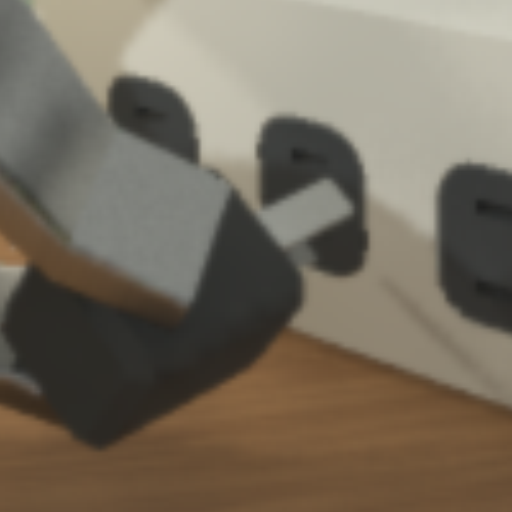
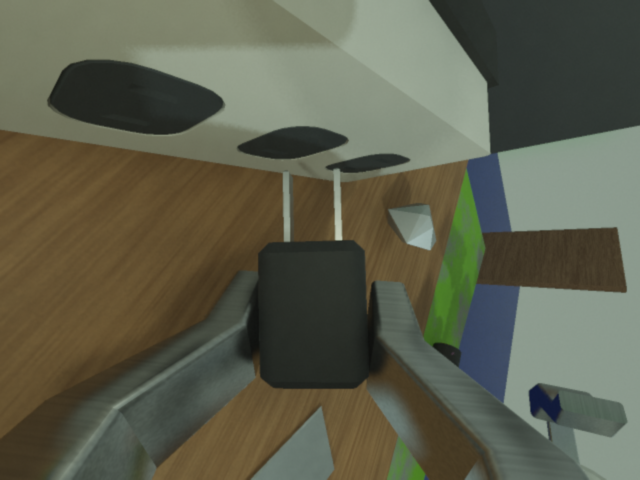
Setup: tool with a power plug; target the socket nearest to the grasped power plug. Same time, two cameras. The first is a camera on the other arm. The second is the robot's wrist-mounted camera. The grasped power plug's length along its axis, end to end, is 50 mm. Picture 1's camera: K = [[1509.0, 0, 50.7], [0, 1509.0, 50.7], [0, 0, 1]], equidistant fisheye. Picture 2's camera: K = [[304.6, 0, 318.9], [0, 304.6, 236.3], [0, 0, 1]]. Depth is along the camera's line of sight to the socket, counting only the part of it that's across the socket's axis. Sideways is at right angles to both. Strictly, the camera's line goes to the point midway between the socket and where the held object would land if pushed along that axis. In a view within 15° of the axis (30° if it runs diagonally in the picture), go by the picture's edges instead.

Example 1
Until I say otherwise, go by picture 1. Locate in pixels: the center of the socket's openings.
(311, 198)
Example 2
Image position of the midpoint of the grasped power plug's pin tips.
(322, 220)
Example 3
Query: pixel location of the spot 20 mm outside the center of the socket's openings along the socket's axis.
(226, 248)
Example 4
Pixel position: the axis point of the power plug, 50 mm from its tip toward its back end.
(62, 350)
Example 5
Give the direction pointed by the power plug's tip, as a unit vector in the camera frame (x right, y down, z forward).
[0.77, -0.27, 0.57]
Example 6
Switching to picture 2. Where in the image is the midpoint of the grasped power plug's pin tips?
(312, 172)
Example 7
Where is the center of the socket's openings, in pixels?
(292, 146)
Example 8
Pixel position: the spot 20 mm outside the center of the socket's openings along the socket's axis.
(296, 228)
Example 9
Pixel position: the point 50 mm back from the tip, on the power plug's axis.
(317, 369)
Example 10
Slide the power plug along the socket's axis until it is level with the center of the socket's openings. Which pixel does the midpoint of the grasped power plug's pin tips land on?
(311, 150)
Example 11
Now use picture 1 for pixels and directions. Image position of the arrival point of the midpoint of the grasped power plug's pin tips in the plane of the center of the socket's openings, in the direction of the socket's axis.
(345, 206)
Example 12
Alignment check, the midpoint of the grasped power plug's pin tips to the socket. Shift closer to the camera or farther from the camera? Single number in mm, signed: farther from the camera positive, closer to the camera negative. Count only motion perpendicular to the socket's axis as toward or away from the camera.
5.3
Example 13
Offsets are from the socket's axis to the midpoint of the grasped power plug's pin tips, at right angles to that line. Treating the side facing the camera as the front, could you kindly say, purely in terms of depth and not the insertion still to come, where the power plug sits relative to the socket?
In front of it
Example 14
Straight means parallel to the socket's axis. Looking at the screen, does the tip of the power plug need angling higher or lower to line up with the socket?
Higher
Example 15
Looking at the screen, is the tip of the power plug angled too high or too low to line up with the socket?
Too low
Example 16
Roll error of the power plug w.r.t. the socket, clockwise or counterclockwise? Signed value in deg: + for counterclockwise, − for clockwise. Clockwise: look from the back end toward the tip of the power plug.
-37
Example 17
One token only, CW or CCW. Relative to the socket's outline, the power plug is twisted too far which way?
CW
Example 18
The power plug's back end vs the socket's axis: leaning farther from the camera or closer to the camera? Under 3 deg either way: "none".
none
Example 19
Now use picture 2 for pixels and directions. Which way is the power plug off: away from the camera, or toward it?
away
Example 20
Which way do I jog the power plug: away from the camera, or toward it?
toward
